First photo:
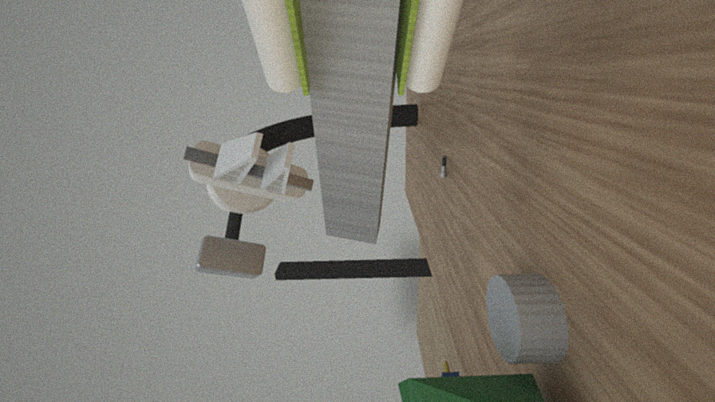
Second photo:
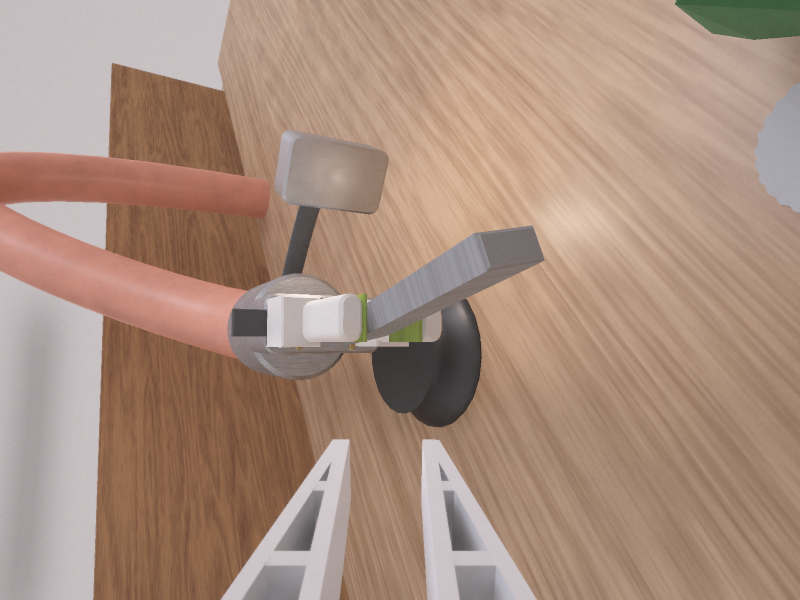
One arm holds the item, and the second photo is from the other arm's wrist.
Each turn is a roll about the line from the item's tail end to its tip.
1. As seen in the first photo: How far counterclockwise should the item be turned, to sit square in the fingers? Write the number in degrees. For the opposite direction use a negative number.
12
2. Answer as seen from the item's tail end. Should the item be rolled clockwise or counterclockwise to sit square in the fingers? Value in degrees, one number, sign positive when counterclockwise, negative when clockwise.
12
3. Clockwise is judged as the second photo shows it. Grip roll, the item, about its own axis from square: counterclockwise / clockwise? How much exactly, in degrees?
Counterclockwise, 12 deg
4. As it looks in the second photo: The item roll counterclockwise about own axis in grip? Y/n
Yes
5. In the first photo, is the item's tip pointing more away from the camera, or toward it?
Away
